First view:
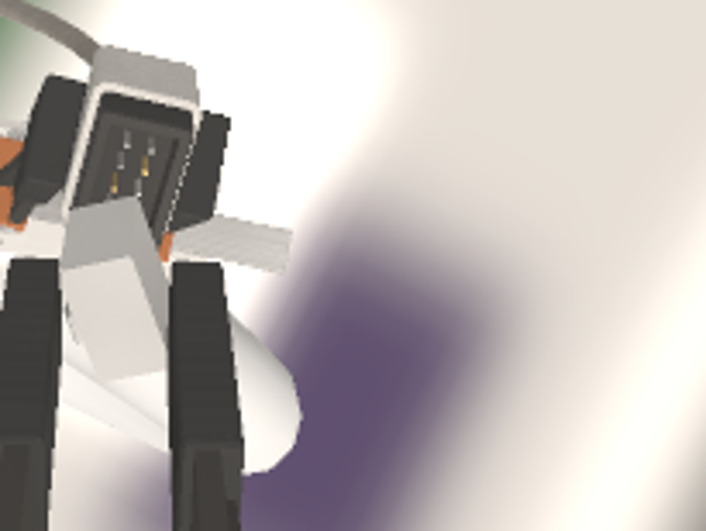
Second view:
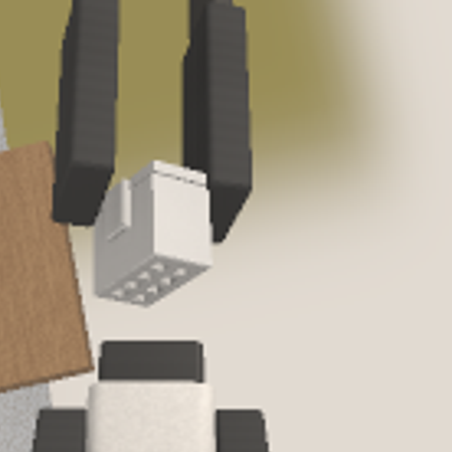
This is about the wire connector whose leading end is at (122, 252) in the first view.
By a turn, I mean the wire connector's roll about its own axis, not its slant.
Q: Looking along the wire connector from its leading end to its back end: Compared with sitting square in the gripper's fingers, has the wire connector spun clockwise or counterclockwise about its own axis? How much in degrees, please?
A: 18° clockwise

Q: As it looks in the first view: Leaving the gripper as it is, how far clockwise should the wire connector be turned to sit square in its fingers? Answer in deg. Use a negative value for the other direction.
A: +18

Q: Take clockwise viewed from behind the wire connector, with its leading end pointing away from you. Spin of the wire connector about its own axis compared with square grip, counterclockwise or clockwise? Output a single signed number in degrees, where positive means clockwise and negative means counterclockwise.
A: -18

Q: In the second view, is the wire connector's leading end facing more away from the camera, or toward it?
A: toward

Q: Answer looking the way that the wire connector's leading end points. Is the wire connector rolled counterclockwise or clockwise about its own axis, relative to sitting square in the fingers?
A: counterclockwise
